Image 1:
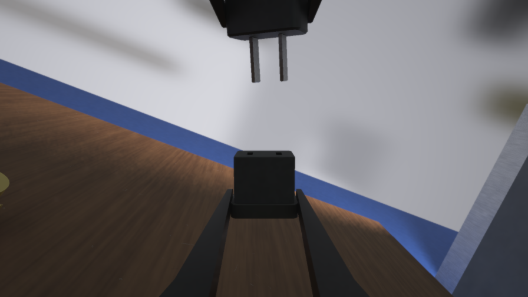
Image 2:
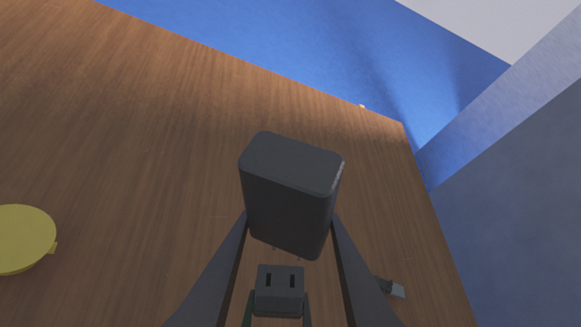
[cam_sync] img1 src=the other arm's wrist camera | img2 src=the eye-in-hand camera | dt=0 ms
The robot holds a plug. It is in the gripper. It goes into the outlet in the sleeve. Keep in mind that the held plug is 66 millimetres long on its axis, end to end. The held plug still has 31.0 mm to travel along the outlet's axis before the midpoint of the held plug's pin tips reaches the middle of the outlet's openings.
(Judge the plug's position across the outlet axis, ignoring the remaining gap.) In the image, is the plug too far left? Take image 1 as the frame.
No
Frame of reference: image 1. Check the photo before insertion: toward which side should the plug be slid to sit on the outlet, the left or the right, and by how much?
The left, 2 mm
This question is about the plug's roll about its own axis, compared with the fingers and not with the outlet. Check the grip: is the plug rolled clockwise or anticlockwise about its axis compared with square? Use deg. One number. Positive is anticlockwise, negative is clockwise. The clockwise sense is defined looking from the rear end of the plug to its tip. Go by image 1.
-21
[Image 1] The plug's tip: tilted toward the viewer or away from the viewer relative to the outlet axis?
away
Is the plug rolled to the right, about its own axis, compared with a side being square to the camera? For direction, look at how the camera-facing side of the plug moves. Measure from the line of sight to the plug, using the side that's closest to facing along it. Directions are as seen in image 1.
no
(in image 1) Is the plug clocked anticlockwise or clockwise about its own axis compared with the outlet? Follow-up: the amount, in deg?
21 degrees clockwise
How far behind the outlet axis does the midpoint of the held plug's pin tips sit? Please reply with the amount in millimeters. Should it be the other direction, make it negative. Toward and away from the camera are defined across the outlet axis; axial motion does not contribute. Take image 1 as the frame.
1
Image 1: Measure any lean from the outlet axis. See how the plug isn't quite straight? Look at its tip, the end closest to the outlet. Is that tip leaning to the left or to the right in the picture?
Right
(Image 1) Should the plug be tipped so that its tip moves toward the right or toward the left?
Its tip should move toward the left.
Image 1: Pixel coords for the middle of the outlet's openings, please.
(264, 153)
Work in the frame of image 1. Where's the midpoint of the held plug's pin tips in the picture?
(269, 81)
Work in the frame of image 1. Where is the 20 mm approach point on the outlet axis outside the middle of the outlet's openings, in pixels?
(264, 107)
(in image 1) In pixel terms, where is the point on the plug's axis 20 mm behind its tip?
(267, 32)
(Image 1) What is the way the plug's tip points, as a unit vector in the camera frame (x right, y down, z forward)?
[0.05, 0.97, 0.22]
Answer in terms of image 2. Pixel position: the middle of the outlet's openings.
(280, 280)
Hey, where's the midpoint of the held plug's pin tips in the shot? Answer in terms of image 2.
(288, 250)
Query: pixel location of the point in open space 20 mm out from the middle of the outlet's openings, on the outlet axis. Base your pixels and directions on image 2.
(282, 262)
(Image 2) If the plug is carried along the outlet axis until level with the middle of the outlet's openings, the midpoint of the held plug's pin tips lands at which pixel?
(284, 279)
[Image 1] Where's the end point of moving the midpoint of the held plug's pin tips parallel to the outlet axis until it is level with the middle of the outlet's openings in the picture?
(269, 153)
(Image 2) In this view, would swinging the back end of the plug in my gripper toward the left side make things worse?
Yes
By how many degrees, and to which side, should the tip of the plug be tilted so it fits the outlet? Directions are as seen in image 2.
3° to the left
